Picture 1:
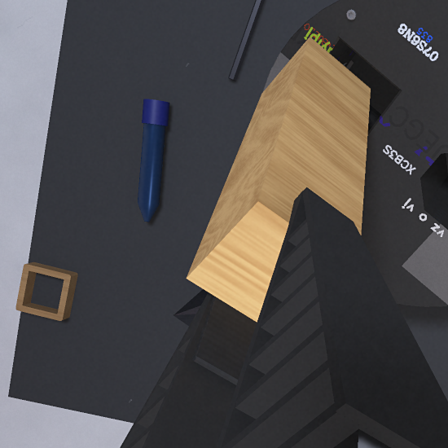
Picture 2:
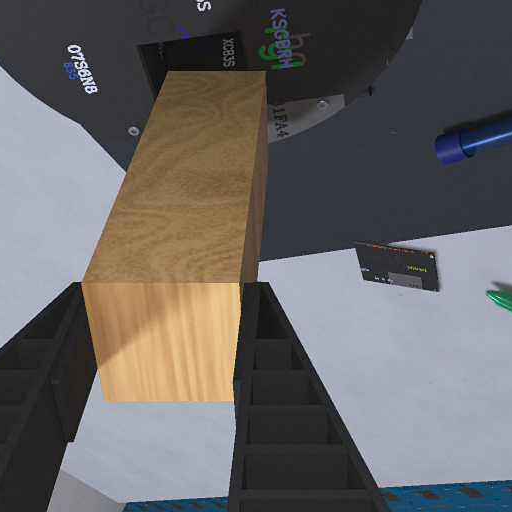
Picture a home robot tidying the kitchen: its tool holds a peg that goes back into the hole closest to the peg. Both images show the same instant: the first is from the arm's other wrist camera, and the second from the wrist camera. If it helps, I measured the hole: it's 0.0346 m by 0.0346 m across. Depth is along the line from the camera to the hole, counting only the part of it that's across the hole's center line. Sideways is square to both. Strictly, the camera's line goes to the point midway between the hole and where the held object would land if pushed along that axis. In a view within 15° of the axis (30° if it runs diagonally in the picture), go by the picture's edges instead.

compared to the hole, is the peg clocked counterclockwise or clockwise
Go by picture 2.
clockwise
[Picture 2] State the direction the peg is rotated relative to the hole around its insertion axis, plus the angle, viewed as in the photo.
clockwise, 7°
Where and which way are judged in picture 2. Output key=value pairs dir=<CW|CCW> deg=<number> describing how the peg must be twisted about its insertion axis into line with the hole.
dir=CCW deg=7
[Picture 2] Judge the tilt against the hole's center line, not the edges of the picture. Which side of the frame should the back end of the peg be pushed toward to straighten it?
Right
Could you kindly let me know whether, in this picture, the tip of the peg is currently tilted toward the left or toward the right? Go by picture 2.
The tip is tilted toward the right.
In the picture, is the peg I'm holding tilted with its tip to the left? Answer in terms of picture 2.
No
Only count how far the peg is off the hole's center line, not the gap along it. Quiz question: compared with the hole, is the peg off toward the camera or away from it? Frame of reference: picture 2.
Away from it
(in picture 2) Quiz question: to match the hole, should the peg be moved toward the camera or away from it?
Toward it
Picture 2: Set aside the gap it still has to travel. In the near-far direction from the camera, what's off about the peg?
It's too far from the camera.
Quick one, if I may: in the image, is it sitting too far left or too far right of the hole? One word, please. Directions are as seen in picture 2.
right
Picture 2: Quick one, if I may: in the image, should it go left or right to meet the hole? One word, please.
left
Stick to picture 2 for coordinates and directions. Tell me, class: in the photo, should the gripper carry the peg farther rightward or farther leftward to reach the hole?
It should carry it farther leftward.
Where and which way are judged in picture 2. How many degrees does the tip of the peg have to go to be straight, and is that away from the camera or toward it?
19°, toward the camera
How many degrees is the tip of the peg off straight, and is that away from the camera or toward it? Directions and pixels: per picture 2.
19°, away from the camera
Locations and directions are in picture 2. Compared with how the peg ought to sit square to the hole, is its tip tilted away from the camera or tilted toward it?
Away from the camera
